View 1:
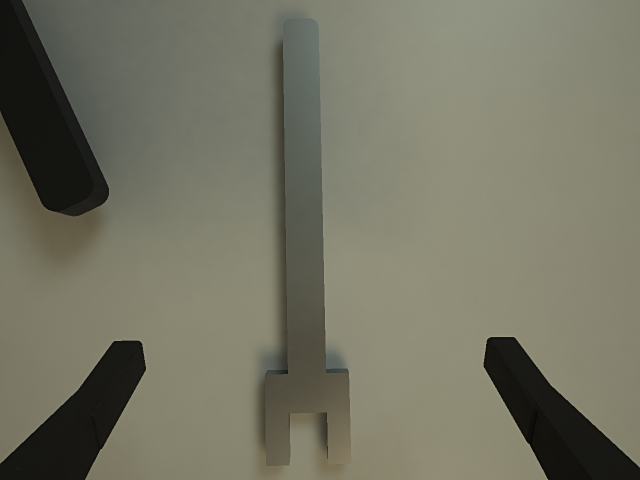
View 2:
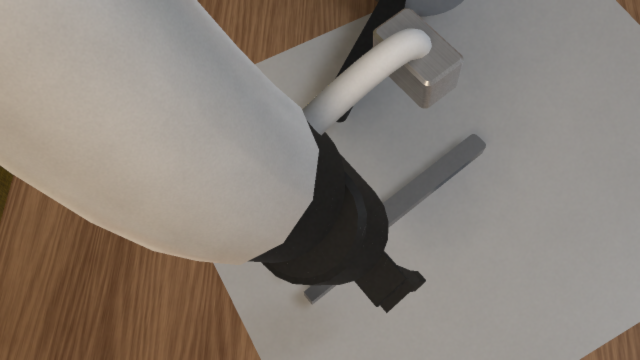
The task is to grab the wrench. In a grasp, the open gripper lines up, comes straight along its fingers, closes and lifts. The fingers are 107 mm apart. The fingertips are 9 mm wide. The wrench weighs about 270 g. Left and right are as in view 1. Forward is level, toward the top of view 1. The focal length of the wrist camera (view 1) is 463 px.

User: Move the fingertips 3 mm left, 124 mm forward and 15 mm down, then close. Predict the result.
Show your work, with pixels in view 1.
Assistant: Open fingertips: [161, 5] and [451, 5]
Their height above the table: 49 mm
Way in: clear.
Between the pads: nothing. They close 41 mm short of it.
Answer: The fingers miss it, and close on air.
